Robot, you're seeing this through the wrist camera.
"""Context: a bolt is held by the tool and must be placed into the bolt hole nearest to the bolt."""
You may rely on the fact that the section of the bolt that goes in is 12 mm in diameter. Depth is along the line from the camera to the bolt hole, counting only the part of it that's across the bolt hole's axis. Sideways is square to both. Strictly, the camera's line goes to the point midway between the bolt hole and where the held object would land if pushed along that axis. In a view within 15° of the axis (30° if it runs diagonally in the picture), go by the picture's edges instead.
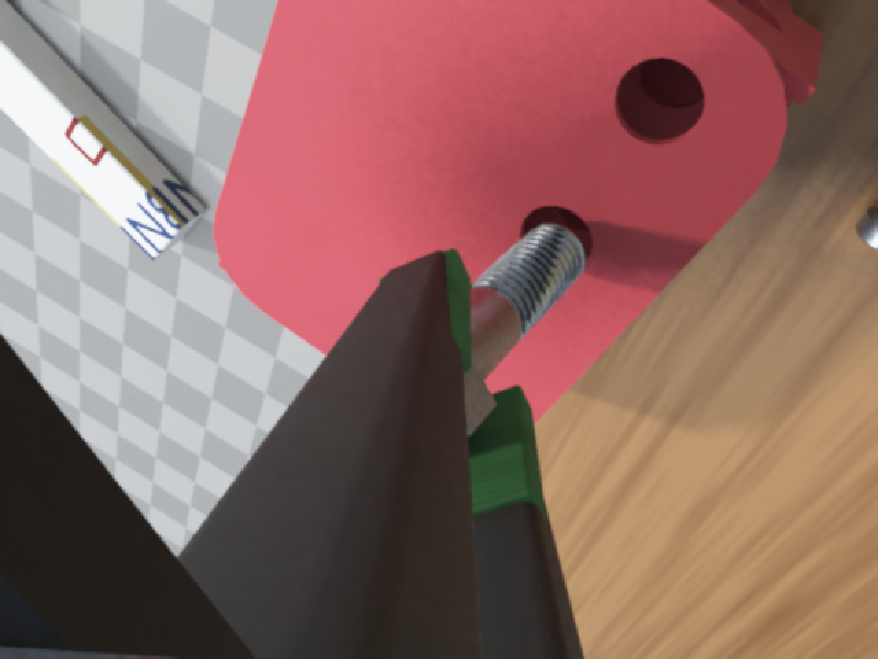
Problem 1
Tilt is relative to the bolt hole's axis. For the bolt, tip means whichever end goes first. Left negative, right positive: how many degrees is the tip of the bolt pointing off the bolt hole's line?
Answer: 8°
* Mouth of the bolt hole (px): (555, 239)
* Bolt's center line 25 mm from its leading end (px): (487, 320)
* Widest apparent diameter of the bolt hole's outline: 75 px
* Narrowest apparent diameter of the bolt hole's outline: 63 px
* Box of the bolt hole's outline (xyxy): [520, 205, 592, 272]
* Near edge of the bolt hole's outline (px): (572, 211)
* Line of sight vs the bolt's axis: 36 degrees
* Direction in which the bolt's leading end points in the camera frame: [0.52, -0.49, 0.70]
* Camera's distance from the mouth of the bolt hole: 14.3 cm
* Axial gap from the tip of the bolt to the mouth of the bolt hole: 4 mm
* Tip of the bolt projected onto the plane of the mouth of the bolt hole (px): (562, 241)
